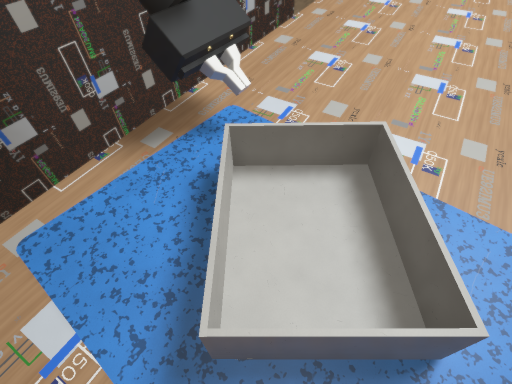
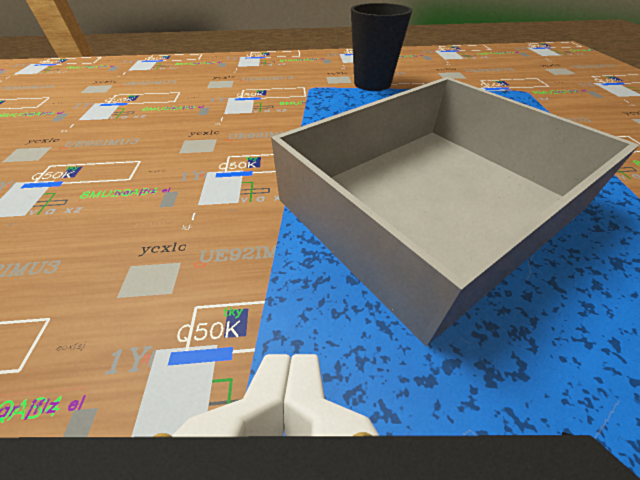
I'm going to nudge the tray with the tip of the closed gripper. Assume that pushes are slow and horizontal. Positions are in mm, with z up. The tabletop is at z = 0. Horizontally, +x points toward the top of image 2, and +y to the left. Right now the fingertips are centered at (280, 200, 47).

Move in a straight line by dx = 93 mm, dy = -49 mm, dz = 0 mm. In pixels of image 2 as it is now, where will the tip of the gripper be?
(391, 195)

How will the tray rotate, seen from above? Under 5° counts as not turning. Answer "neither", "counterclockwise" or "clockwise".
neither

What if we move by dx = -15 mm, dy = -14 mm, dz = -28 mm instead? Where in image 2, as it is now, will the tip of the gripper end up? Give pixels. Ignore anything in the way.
(332, 441)

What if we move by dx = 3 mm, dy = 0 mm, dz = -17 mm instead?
(295, 380)
